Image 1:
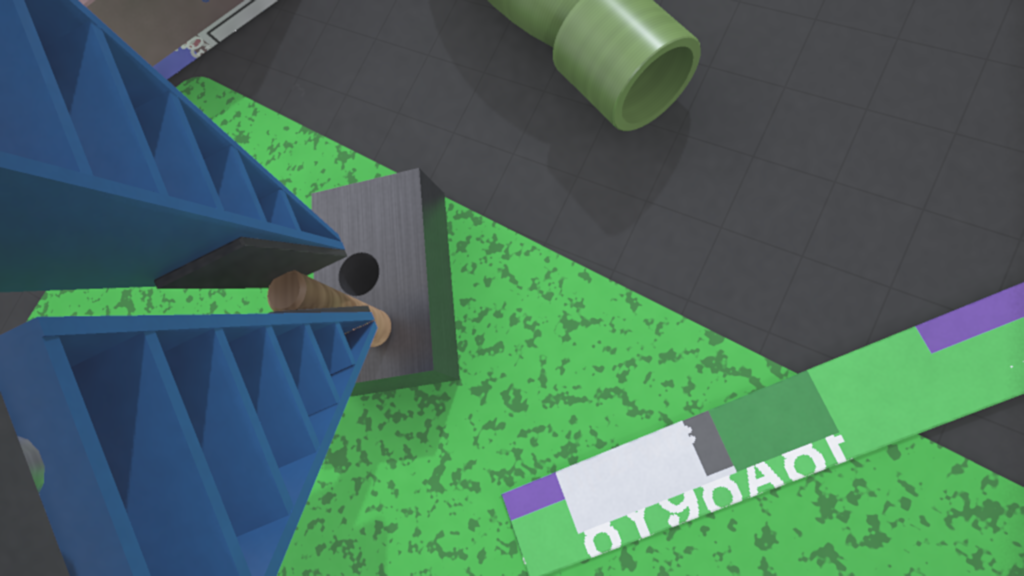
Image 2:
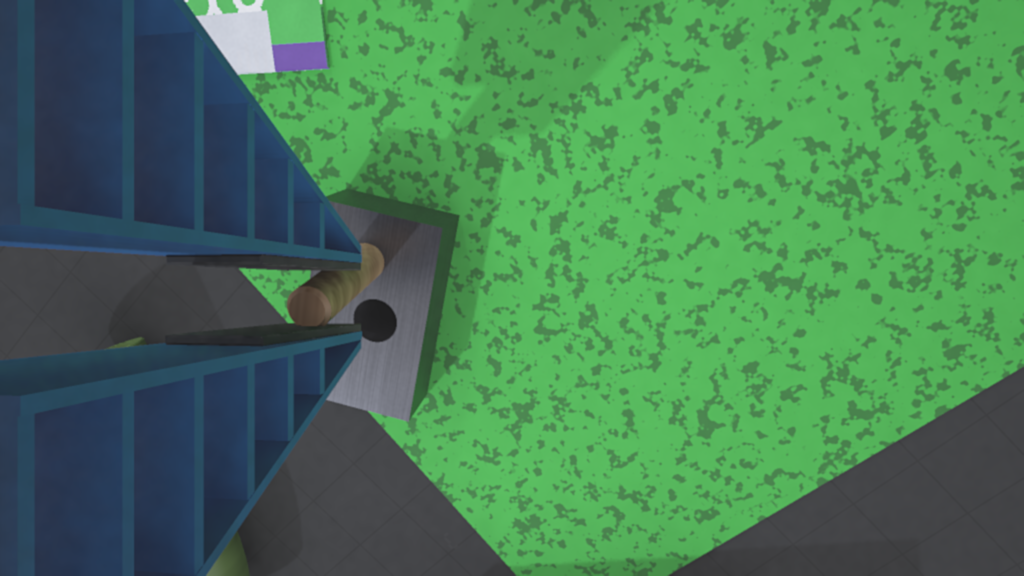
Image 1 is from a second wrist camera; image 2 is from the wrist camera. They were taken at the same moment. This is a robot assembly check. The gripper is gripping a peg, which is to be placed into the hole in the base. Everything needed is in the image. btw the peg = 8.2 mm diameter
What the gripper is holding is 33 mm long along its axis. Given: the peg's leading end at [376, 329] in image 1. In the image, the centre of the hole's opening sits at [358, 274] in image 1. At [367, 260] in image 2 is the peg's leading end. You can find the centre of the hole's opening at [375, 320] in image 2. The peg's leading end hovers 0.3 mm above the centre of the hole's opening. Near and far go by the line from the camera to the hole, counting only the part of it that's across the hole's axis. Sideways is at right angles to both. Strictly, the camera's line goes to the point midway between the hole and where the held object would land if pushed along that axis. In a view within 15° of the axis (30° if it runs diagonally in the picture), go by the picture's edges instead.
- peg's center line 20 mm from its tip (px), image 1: [324, 307]
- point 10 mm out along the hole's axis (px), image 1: [336, 261]
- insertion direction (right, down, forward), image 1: [0.29, 0.25, 0.93]
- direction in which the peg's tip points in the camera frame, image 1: [0.33, 0.26, 0.91]
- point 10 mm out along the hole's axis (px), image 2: [358, 335]
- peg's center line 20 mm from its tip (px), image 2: [333, 288]
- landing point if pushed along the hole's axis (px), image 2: [367, 260]
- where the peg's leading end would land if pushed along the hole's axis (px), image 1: [376, 329]
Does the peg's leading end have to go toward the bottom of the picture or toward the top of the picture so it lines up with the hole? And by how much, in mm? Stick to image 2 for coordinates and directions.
14 mm down
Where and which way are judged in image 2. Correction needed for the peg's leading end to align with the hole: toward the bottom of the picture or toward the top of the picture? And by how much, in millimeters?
14 mm down
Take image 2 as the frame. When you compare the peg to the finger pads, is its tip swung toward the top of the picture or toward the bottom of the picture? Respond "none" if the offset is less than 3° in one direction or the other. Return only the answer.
up
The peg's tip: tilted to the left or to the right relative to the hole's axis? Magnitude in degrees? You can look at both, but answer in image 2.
2° left
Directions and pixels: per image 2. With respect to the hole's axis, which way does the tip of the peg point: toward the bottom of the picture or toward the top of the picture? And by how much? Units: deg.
2° up
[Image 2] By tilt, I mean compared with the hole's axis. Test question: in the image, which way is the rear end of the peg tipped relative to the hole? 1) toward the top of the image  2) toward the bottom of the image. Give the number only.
2
